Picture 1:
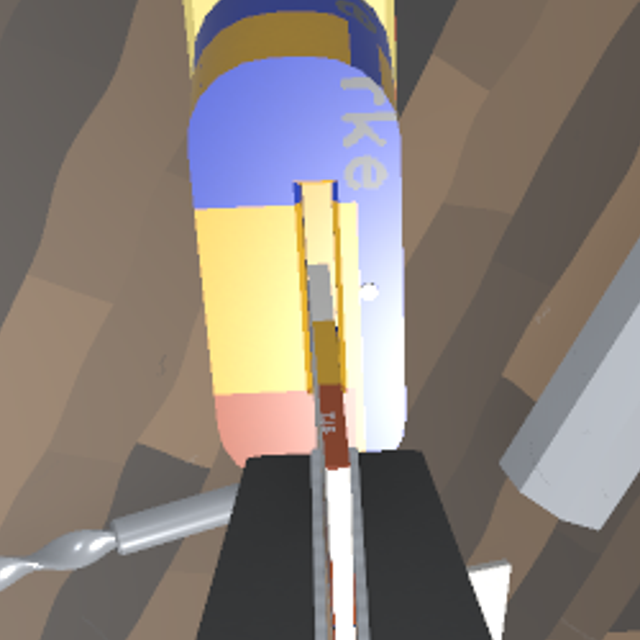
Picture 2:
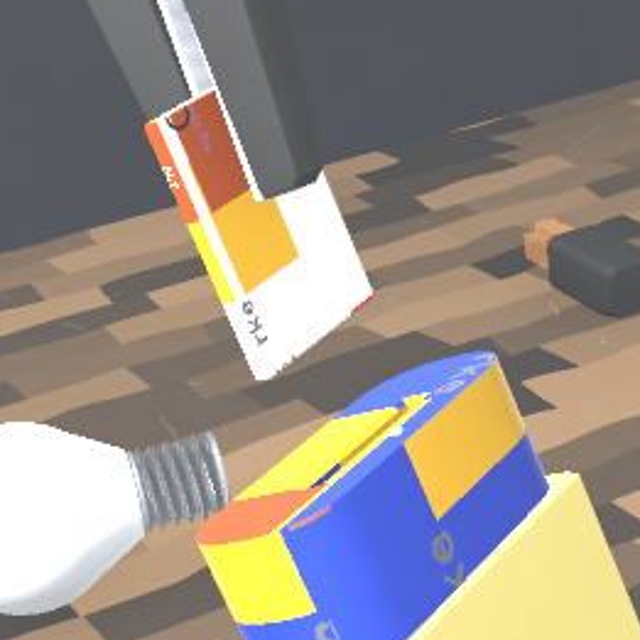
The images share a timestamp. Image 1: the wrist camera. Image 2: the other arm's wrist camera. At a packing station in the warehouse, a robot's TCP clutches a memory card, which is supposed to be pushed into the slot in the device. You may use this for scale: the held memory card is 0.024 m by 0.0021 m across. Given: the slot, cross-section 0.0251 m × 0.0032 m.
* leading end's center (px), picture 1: (322, 364)
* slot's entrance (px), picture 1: (321, 292)
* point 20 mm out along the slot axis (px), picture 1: (325, 399)
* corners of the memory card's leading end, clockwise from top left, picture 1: (307, 263), (328, 262), (336, 457), (317, 458)
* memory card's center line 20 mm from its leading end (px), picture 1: (334, 488)
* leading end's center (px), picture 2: (318, 338)
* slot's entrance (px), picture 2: (364, 440)
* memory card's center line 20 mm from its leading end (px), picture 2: (252, 185)
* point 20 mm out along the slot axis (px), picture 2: (299, 292)
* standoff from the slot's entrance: 14.0 mm
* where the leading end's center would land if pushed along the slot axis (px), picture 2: (363, 439)
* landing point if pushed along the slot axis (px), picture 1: (319, 291)

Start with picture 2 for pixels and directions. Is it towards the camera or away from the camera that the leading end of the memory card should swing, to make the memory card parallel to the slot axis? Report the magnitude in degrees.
2° towards

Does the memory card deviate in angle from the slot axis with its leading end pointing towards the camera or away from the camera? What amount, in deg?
2° away

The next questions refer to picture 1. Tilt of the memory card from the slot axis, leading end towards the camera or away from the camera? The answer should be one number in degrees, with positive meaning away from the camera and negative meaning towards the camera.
-1
